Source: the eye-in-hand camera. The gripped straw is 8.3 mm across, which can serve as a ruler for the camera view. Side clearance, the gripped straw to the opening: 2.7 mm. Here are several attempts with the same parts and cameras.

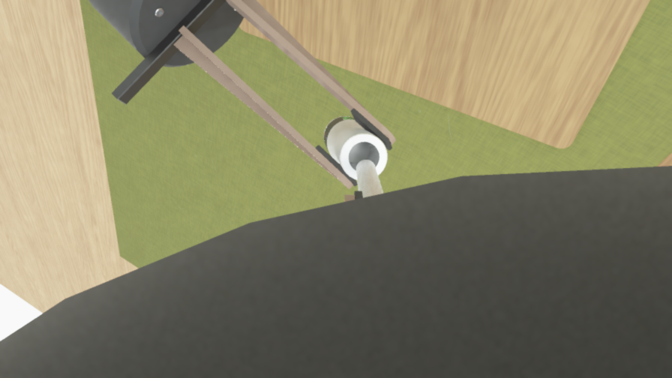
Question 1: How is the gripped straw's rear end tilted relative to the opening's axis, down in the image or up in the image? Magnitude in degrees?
Down, 2°

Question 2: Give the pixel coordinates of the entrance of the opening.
(364, 157)

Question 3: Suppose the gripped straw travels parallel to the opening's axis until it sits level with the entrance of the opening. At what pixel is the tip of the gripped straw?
(363, 166)

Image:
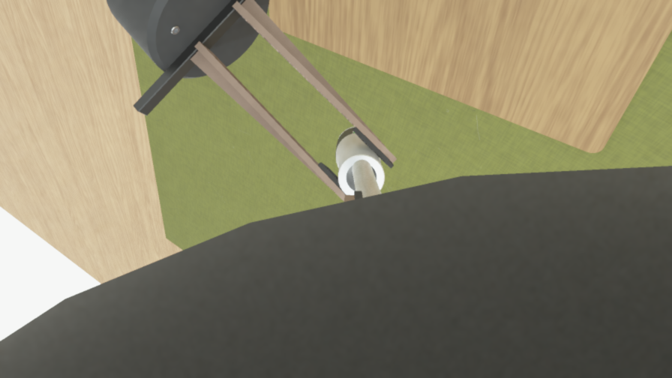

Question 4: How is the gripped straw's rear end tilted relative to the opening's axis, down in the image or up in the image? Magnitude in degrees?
0°

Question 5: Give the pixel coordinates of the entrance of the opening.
(361, 177)

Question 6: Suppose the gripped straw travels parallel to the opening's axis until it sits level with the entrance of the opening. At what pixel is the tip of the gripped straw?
(361, 164)

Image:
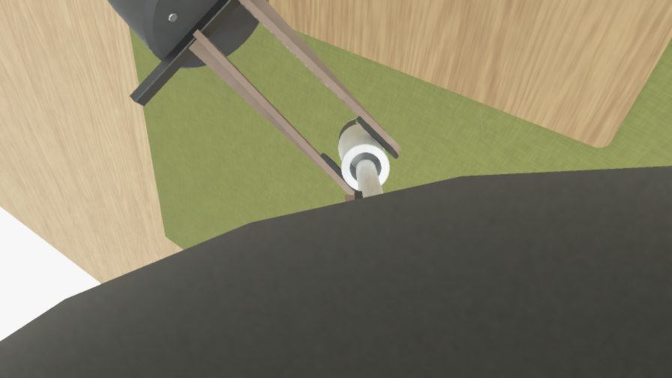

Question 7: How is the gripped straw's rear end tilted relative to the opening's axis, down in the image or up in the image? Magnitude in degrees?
0°

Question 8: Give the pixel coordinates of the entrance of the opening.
(365, 168)

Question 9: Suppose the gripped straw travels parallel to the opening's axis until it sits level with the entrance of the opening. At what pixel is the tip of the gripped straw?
(365, 168)
